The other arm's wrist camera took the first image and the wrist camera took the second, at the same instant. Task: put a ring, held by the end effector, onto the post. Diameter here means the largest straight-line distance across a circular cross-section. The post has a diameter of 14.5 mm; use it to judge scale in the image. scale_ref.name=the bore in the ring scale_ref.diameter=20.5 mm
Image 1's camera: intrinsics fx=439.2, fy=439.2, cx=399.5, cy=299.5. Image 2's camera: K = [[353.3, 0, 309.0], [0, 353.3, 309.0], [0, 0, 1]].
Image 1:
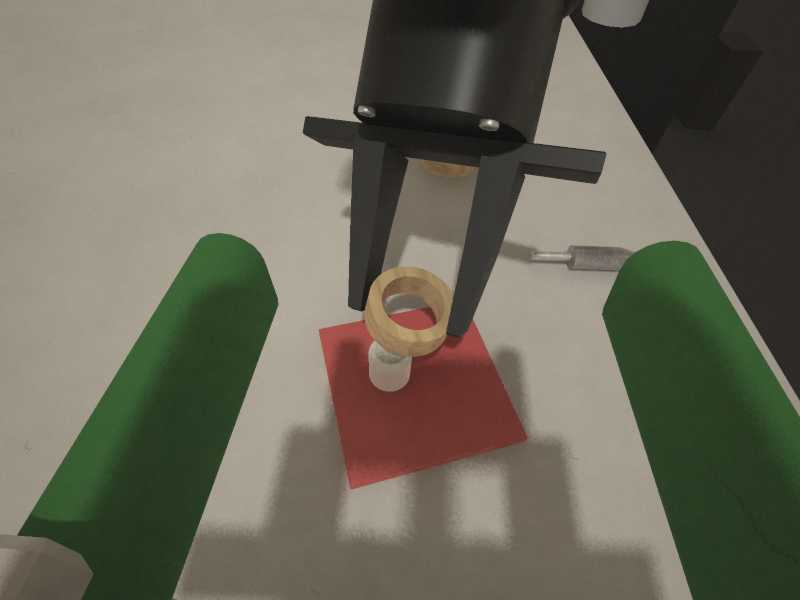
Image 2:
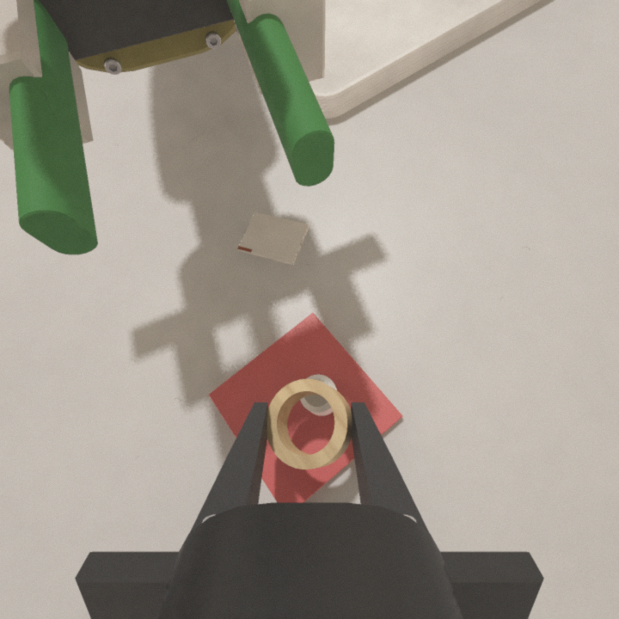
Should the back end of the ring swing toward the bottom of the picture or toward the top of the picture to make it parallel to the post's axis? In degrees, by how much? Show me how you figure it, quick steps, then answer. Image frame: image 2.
Lower end at (313, 423)
10 mm back along its center line: (304, 422)
If it were straight, that would be at (310, 421)
The difference has a component of 0.2 px toward the bottom of the picture
At about 3.14 px/mm, that's 0.2 / 3.14 = 0.1 mm
Its back end leans asin(0.1 / 10) = 1° that way, so its lower end points toward the top of the picture
So: Up, 1 deg
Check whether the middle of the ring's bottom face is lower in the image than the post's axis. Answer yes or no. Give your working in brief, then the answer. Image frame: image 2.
Lower end at (313, 423), post at (317, 392)
Gap along the axis ≈ 3.6 mm
Pushed straight on, it lands at (315, 424)
Its miss has a component of 31.9 px toward the bottom of the picture
Scale that way ≈ 2.76 px/mm
Offset = 31.9 / 2.76 = 11.6 mm
So: Yes
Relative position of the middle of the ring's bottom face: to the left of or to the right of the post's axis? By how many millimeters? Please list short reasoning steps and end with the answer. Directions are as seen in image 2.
Lower end at (313, 423), post at (317, 392)
Gap along the axis ≈ 3.6 mm
Pushed straight on, it lands at (315, 424)
Its miss has a component of 2.4 px left
Scale that way ≈ 2.65 px/mm
Offset = 2.4 / 2.65 = 0.9 mm
So: Left, 0.9 mm
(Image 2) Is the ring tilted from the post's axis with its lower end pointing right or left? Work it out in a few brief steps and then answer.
Lower end at (313, 423)
10 mm back along its center line: (304, 422)
If it were straight, that would be at (310, 421)
The difference has a component of 5.1 px left
At about 2.97 px/mm, that's 5.1 / 2.97 = 1.7 mm
Its back end leans asin(1.7 / 10) = 10° that way, so its lower end points right
So: Right
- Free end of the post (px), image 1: (390, 350)
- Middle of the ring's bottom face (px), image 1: (406, 318)
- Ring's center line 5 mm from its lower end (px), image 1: (410, 310)
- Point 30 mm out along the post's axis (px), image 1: (393, 292)
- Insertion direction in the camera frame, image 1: [-0.04, 0.62, 0.79]
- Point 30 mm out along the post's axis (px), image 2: (305, 377)
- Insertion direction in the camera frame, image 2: [0.14, 0.36, 0.92]
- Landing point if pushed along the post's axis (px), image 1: (406, 324)
